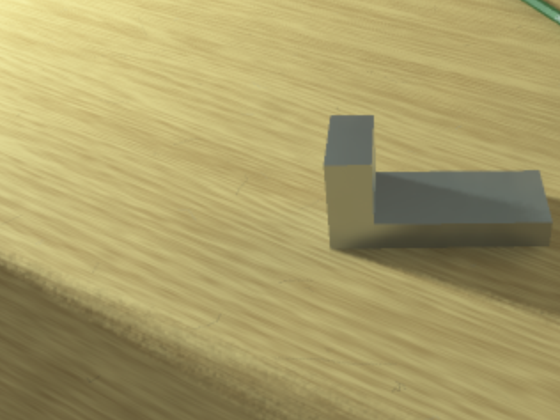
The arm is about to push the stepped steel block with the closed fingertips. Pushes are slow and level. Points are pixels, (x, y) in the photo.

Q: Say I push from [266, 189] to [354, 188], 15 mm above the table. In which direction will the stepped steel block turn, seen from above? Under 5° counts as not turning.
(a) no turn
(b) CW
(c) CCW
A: a
